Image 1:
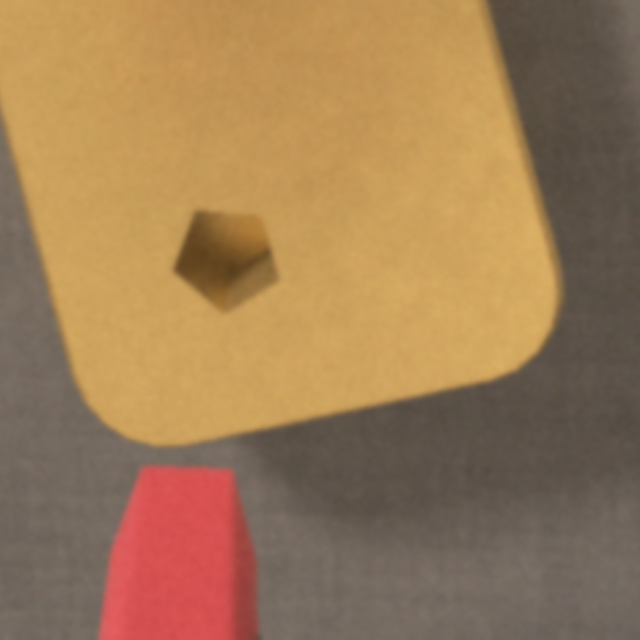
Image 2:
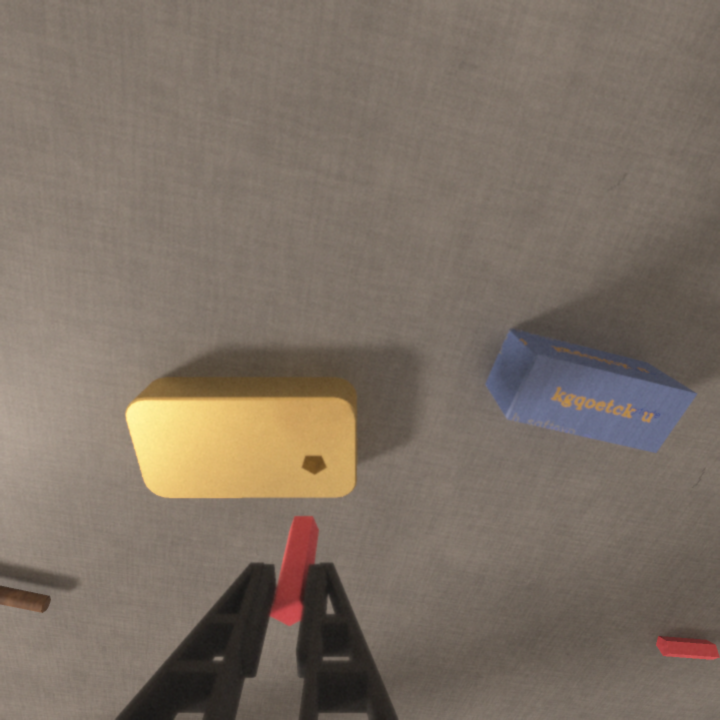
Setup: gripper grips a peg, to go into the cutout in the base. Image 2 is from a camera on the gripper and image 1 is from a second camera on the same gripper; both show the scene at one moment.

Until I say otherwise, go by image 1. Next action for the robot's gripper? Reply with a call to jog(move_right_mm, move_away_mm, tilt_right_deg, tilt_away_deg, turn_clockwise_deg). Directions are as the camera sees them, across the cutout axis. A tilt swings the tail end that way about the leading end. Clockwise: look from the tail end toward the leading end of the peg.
jog(-0.3, 0.1, -5, 2, 0)
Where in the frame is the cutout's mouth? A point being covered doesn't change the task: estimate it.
(226, 258)
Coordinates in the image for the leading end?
(184, 530)
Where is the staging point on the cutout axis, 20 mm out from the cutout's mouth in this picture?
(194, 444)
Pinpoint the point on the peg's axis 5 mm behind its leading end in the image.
(180, 608)
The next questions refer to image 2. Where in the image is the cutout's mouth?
(314, 464)
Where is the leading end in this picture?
(304, 526)
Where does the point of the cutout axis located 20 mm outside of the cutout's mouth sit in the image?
(306, 509)
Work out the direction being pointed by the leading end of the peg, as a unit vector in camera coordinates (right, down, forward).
[0.00, -0.32, 0.95]
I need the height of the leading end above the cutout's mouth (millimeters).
26.4 mm
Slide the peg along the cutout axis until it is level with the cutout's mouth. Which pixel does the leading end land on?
(314, 463)
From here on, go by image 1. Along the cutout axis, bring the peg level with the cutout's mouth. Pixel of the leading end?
(229, 258)
